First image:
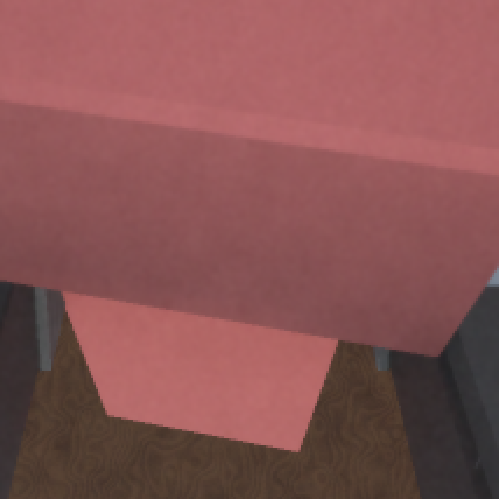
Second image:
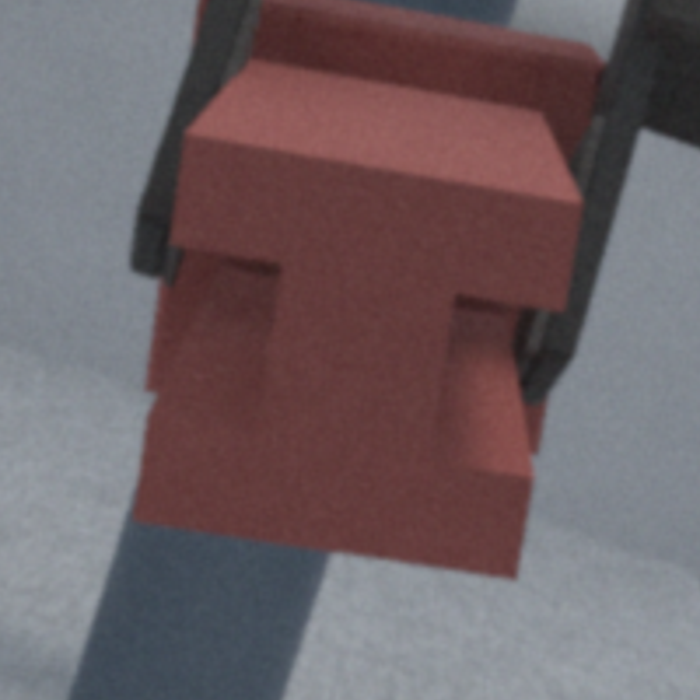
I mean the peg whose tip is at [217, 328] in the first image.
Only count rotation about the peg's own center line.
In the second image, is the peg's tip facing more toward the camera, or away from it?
Toward
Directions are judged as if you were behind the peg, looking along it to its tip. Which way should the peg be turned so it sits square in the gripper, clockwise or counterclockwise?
Counterclockwise
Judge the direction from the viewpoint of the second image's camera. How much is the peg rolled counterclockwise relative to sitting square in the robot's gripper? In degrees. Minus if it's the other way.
9
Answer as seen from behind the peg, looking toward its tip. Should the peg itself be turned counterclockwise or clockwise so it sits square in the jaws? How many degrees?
9° counterclockwise
